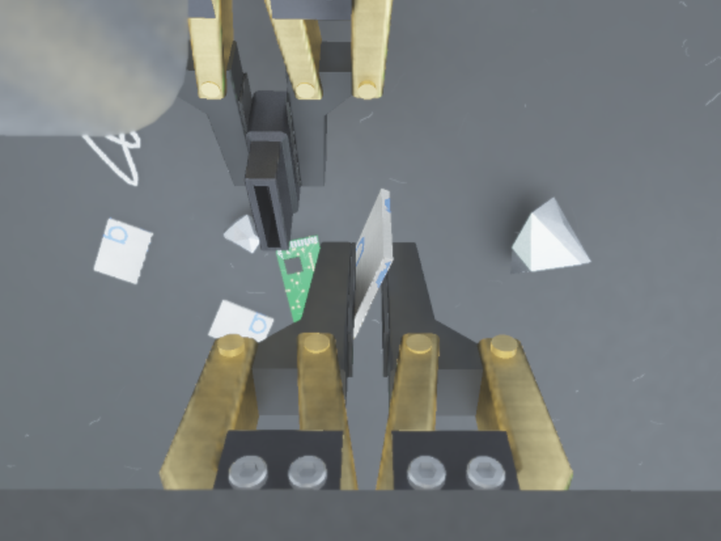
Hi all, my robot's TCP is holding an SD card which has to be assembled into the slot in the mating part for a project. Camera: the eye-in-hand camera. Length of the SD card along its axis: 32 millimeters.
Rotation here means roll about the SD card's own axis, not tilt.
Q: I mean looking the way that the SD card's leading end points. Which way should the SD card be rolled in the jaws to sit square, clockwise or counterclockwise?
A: counterclockwise
